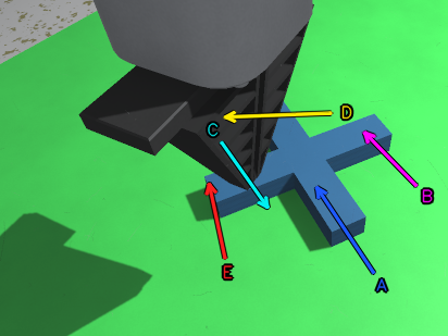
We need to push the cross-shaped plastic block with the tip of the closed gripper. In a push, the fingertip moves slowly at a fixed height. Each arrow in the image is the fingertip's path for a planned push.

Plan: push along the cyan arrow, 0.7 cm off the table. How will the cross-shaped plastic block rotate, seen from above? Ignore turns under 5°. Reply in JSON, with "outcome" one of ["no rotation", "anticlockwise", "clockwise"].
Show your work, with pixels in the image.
The push goes from [221, 142] to [267, 207].
In the image, it goes mostly down.
The center of mass is at [302, 162].
The push's line passes left of the center of mass.
Pushing down, left of the center of mass, turns it counterclockwise.
Answer: {"outcome": "anticlockwise"}
